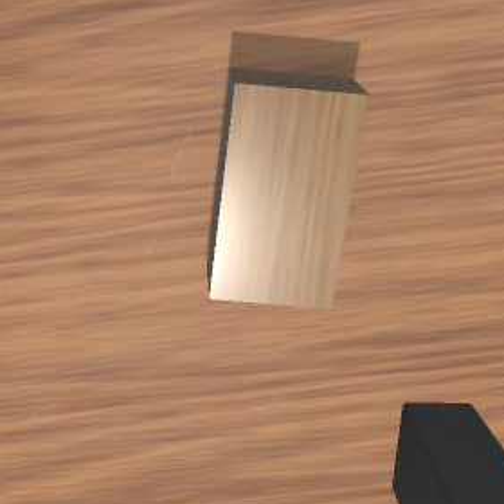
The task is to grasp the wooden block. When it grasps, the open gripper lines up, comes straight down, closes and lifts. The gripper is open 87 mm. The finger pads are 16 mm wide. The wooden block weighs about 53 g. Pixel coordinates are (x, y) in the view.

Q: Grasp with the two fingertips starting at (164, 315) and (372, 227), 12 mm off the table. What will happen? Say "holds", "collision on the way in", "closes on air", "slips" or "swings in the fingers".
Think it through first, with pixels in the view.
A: Way in: clear.
The fingers overlap it by 11 mm from their tips.
They meet a corner or a slope.
That's too steep for friction to hold.
Answer: slips
